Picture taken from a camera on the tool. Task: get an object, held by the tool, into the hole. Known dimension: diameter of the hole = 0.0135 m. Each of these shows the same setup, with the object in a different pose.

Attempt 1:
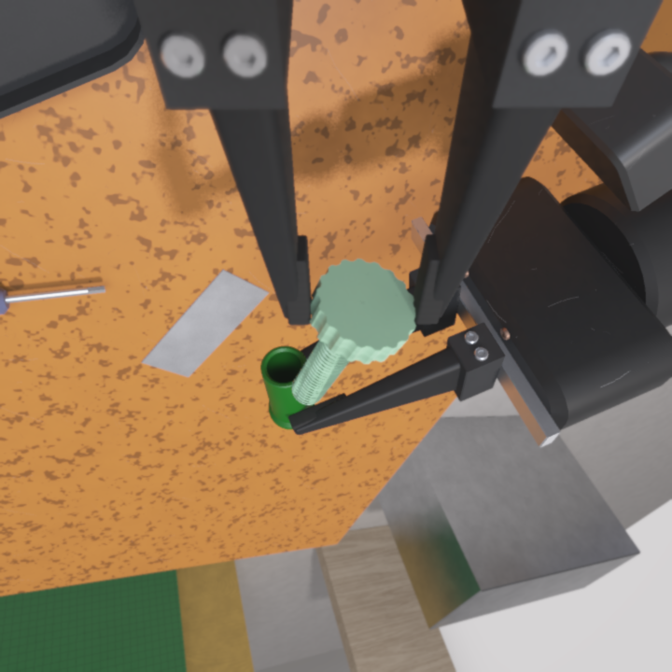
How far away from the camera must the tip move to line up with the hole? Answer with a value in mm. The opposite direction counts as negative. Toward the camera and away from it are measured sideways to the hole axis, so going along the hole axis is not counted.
13.6
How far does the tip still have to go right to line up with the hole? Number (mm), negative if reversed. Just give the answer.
-7.0
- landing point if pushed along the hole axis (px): (307, 395)

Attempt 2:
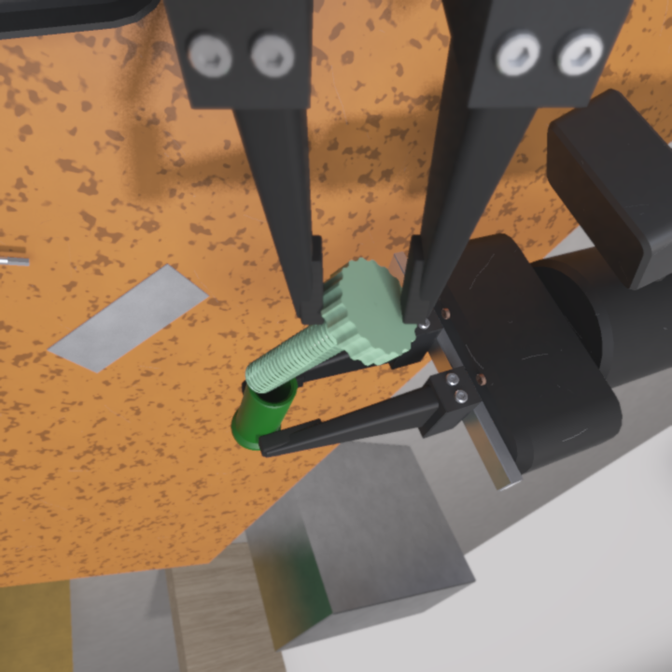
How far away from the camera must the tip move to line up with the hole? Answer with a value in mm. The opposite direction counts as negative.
1.9
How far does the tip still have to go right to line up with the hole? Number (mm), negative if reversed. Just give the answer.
5.6
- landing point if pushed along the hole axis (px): (256, 383)

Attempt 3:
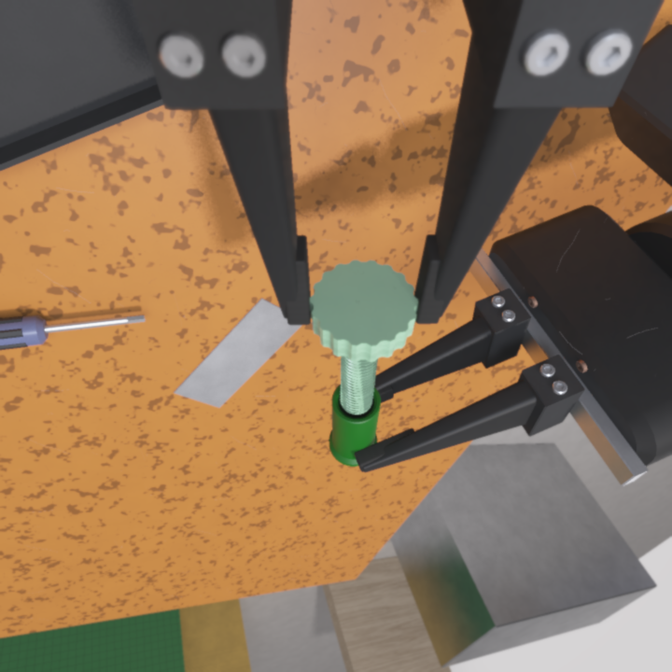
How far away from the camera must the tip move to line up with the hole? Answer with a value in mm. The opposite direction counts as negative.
0.0
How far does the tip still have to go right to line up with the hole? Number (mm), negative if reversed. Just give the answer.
0.0
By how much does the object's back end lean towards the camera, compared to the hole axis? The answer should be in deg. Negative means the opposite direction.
0
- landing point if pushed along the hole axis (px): (356, 400)

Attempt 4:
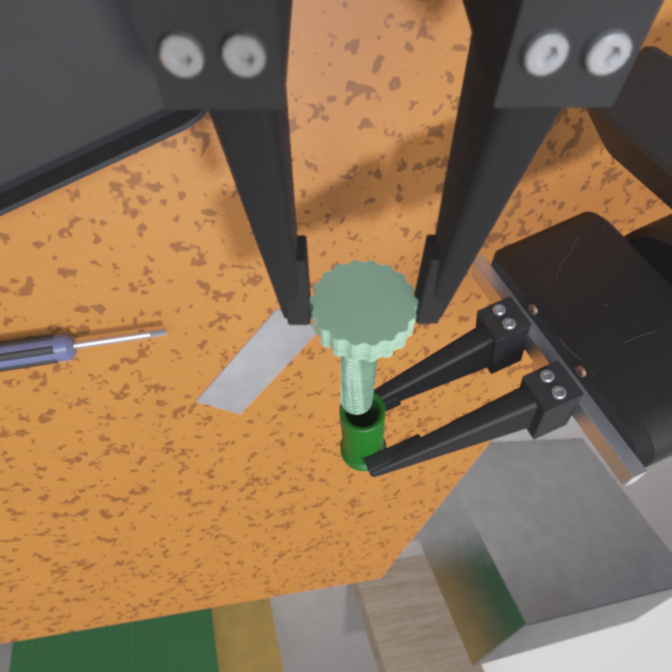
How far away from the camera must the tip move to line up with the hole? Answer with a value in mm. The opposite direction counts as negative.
1.6
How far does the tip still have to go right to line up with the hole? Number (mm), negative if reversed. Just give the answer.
2.1
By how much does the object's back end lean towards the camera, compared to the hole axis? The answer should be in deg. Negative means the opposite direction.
0
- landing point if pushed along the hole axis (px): (356, 413)

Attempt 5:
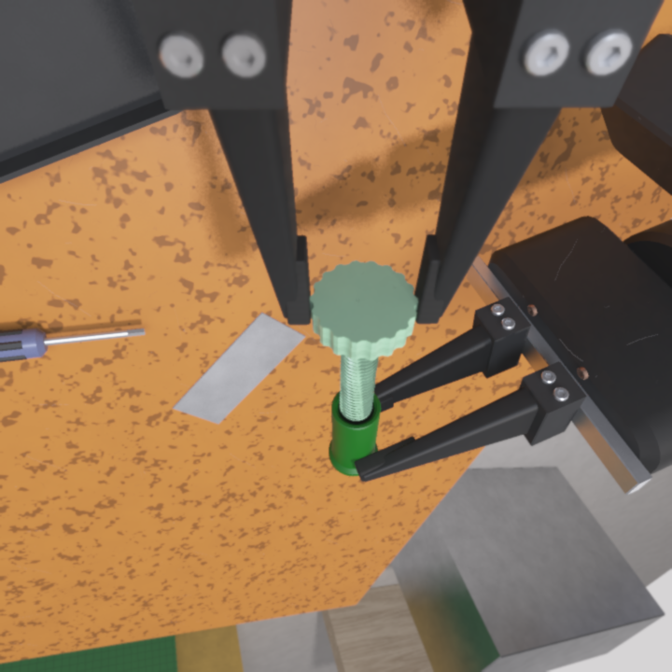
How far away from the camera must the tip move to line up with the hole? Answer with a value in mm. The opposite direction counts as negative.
0.1
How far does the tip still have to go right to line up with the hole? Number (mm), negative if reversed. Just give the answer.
0.1
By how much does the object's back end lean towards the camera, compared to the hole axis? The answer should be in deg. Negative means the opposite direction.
0
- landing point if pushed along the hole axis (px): (355, 406)

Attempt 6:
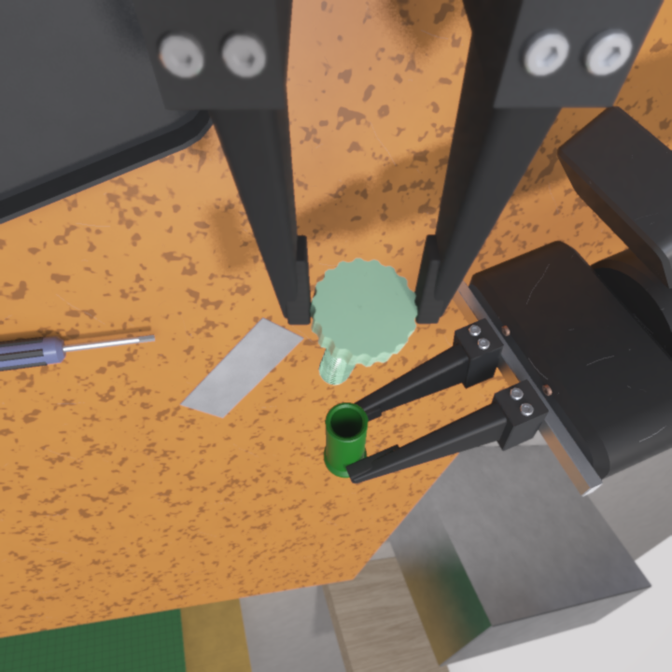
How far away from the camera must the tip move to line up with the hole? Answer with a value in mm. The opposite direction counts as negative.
-7.6
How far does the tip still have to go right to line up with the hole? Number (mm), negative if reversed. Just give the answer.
5.3
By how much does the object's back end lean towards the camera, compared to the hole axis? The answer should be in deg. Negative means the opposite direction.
12
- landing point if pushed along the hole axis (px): (334, 404)

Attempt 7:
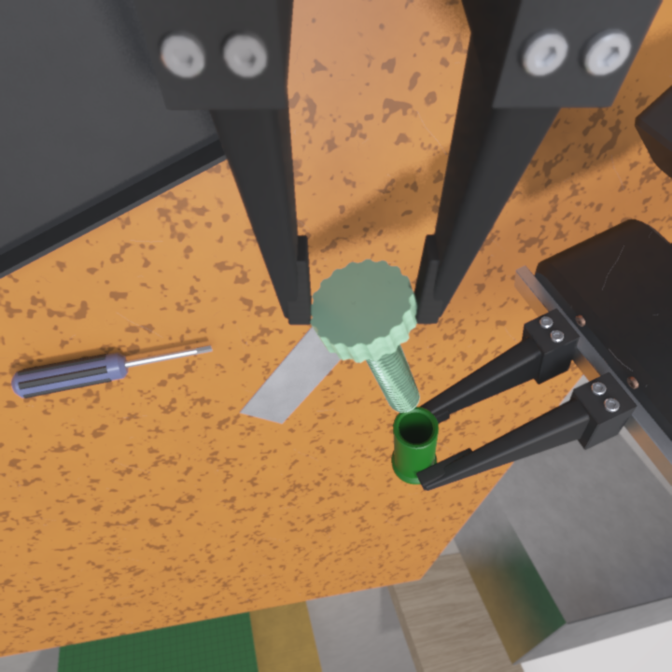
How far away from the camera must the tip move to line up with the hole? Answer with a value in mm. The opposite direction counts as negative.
-1.2
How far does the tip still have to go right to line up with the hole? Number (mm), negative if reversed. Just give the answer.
4.6
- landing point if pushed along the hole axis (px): (404, 423)
